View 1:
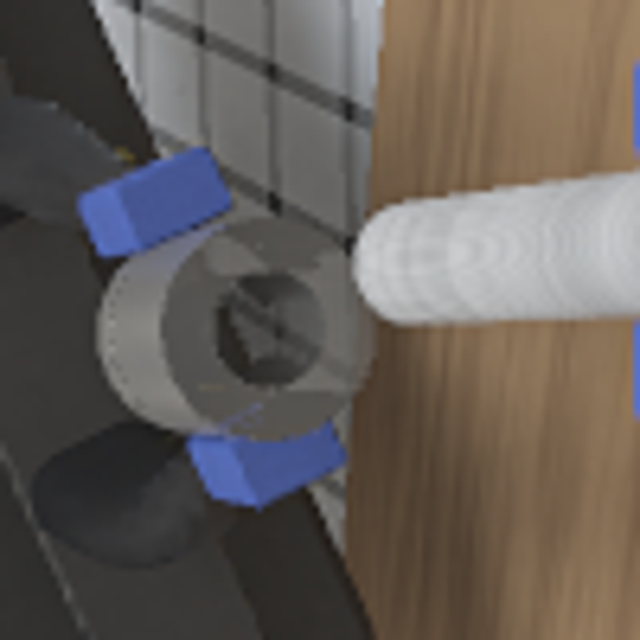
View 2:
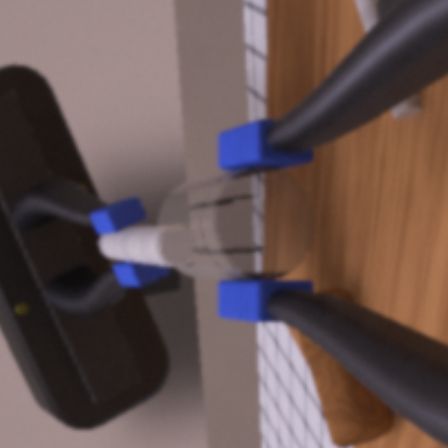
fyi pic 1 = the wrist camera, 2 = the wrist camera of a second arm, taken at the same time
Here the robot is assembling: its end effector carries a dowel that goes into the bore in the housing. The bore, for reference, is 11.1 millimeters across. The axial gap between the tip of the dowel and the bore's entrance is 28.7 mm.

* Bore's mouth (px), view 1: (269, 329)
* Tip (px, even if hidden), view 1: (406, 263)
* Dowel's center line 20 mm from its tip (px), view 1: (515, 254)
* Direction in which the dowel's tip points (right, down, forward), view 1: [-0.48, -0.01, 0.88]
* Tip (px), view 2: (178, 246)
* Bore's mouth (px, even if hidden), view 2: (204, 228)
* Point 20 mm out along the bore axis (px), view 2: (169, 231)
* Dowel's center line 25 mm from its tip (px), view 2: (151, 244)
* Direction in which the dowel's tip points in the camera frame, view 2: [0.34, 0.04, -0.94]
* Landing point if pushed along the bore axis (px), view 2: (228, 243)
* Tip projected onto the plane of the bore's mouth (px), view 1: (307, 274)

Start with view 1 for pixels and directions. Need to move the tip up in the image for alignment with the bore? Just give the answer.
No

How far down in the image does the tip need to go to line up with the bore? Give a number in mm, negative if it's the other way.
+4.9

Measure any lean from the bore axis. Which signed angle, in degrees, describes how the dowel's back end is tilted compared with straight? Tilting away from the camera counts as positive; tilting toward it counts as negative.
+5°

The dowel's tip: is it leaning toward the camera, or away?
toward

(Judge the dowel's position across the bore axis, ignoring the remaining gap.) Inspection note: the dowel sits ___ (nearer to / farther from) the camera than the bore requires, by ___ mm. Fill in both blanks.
Farther from, 4.1 mm

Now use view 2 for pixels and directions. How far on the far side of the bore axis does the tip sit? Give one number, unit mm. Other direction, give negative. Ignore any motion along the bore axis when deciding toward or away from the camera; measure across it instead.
+5.2

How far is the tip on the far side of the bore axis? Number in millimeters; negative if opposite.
+5.2
